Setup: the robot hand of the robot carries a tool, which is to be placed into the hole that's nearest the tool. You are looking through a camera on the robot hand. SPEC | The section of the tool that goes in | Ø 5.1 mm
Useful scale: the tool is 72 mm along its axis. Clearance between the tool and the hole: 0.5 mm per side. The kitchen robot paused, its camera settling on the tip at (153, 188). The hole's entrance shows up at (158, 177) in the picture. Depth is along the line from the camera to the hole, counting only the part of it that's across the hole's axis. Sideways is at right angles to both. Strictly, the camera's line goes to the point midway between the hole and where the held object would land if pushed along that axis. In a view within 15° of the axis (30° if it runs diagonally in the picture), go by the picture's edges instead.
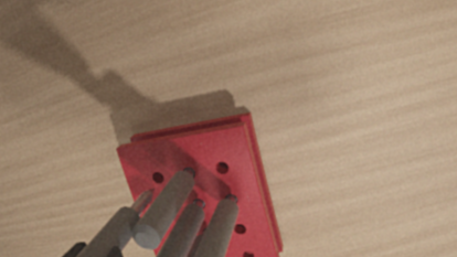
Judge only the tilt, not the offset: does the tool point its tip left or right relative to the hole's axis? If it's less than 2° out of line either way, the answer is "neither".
neither
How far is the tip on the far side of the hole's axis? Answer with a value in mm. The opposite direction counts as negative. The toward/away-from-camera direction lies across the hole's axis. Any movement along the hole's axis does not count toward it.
-4.8
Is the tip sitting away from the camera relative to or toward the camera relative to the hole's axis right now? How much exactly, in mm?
4.8 mm toward
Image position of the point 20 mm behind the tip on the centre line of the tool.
(134, 211)
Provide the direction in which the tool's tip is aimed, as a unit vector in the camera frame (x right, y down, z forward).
[0.01, -0.26, 0.97]
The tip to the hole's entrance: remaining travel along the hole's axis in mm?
16.4 mm
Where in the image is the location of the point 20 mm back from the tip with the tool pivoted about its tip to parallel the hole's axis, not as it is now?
(135, 211)
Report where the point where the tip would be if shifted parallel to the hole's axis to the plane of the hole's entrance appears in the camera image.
(166, 173)
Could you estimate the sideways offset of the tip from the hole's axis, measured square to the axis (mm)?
5.1
